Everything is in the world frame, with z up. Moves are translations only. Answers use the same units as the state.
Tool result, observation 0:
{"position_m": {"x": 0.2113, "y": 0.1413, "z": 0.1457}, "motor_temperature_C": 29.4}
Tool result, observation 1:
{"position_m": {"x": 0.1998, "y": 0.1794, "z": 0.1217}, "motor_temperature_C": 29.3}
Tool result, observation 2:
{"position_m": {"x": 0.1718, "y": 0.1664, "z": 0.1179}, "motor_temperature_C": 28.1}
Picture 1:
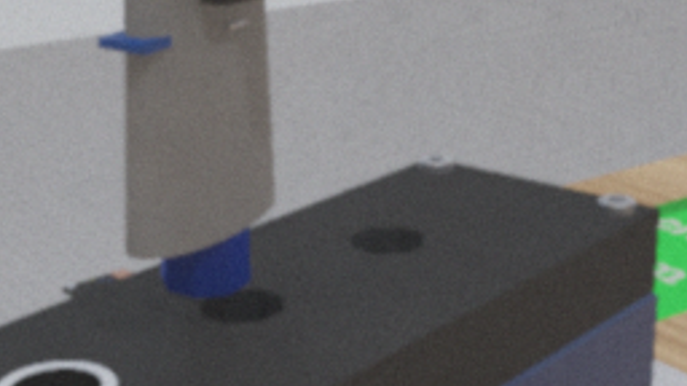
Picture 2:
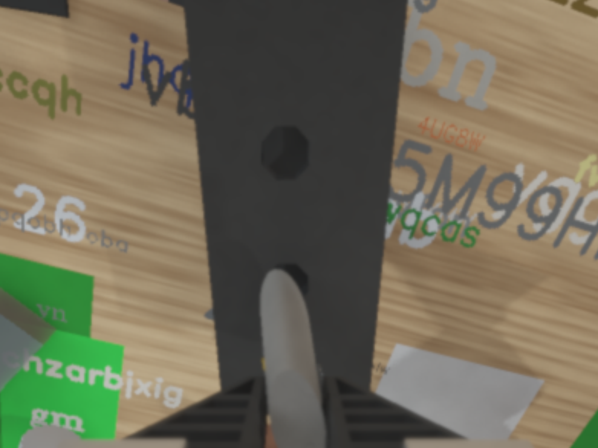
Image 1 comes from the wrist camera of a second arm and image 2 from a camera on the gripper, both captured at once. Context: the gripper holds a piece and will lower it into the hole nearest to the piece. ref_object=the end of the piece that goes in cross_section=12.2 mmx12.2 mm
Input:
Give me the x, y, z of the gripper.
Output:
{"x": 0.1718, "y": 0.1664, "z": 0.1179}
